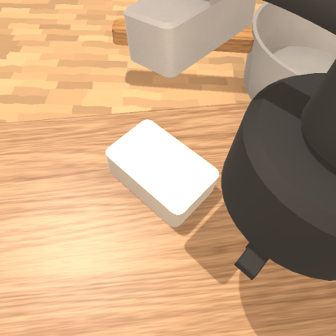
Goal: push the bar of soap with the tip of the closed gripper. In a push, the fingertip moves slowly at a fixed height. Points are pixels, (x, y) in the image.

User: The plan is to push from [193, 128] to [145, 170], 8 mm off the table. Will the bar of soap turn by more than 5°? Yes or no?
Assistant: Yes
